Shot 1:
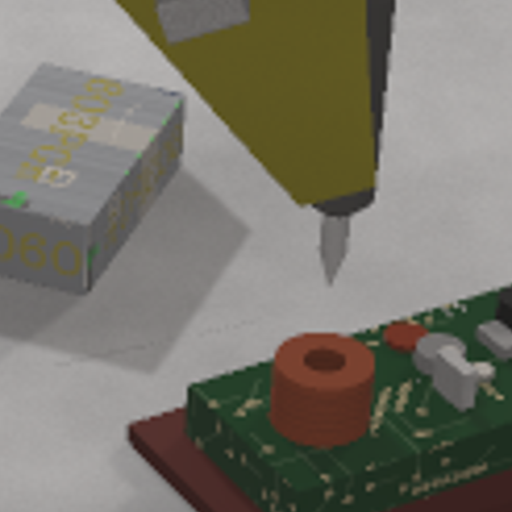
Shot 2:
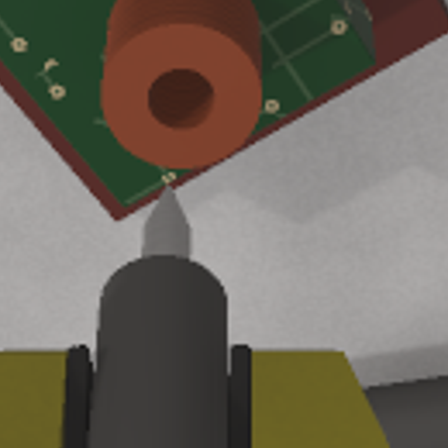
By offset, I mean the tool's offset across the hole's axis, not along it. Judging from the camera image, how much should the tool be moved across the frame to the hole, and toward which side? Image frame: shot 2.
0.8 mm toward the right
